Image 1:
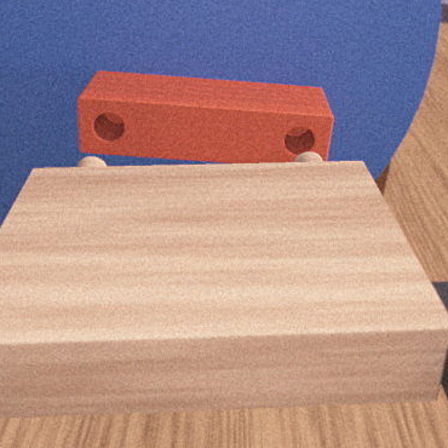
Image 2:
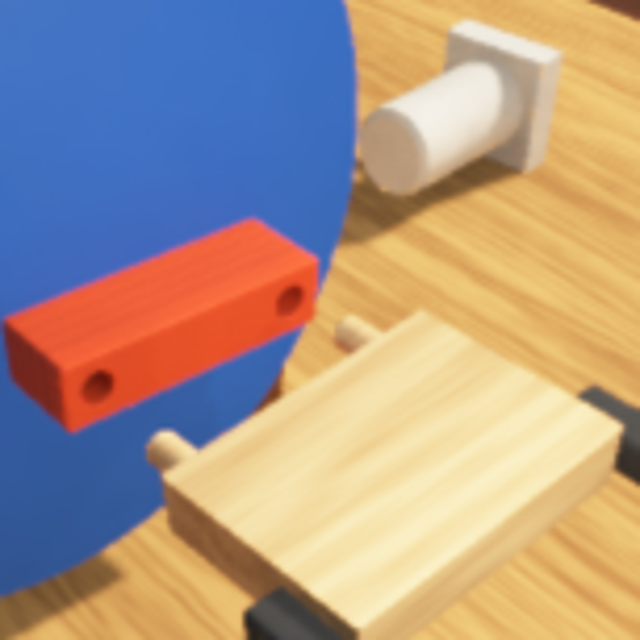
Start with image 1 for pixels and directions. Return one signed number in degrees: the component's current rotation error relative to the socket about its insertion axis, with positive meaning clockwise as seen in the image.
-4
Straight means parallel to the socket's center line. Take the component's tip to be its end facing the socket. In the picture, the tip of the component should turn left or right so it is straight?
right
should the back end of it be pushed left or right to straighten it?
left
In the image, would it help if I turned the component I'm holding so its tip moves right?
Yes
